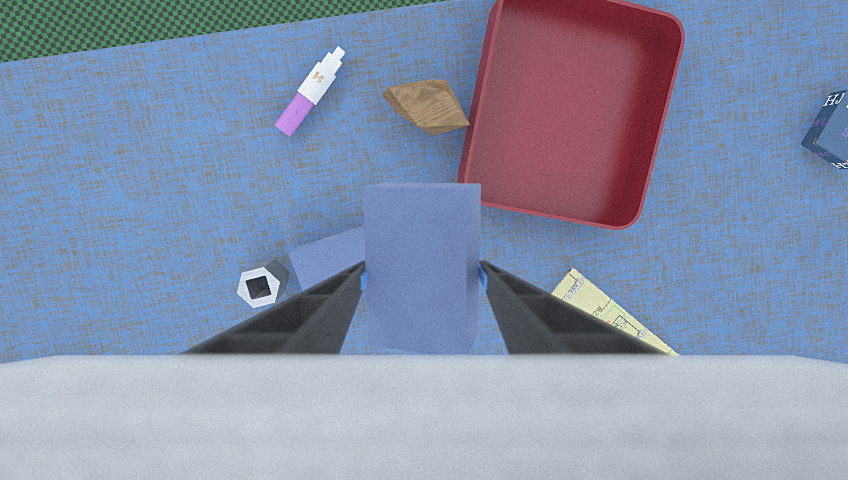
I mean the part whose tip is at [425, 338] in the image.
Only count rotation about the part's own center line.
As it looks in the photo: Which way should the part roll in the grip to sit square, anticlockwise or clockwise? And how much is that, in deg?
Anticlockwise, 18°
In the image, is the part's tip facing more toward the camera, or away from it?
Away
